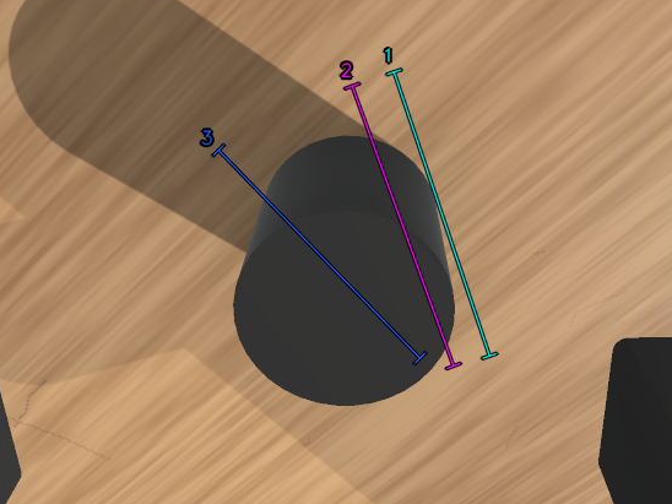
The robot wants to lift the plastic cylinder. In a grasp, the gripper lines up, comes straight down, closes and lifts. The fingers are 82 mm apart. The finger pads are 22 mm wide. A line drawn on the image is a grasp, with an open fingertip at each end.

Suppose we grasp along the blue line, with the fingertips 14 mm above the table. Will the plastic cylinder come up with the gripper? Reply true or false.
true
